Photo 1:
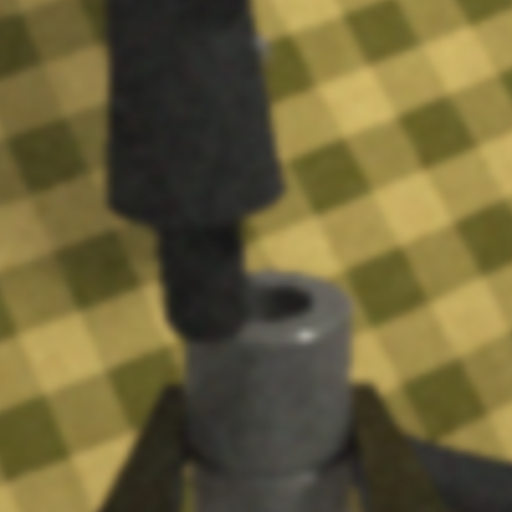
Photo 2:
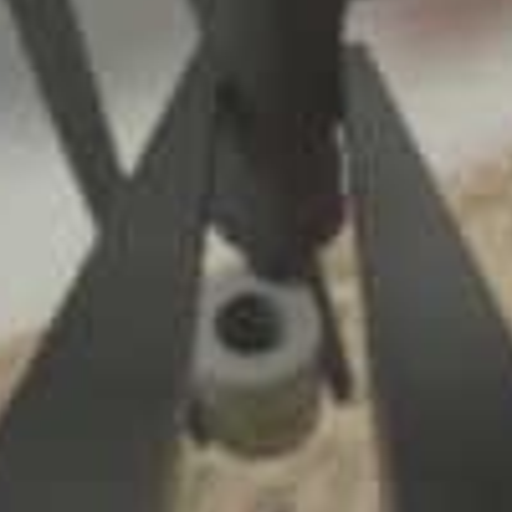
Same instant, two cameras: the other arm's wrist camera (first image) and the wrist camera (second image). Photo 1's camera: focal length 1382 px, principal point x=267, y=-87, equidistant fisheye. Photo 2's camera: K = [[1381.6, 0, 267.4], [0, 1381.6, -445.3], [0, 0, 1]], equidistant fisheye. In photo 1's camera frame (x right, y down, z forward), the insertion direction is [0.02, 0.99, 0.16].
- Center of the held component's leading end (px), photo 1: x=208, y=327
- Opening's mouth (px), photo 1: x=266, y=302
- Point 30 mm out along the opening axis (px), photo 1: x=261, y=23
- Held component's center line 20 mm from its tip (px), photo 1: x=190, y=137
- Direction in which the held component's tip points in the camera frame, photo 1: [0.07, 0.98, 0.16]
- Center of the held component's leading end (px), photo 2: x=275, y=261
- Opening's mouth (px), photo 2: x=251, y=324
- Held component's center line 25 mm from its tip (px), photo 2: x=279, y=157
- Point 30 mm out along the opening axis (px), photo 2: x=239, y=207
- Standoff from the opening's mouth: 0.8 mm
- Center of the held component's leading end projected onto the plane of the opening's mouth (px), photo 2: x=275, y=264
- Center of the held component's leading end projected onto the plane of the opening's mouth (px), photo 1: x=208, y=334
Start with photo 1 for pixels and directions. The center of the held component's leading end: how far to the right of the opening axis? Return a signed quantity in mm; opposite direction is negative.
-6.0
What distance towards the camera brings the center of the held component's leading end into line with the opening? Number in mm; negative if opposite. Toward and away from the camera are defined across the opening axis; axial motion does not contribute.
-7.4
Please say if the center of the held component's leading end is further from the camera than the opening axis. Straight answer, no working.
No
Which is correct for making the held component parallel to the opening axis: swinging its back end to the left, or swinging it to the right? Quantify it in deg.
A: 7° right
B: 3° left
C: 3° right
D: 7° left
C
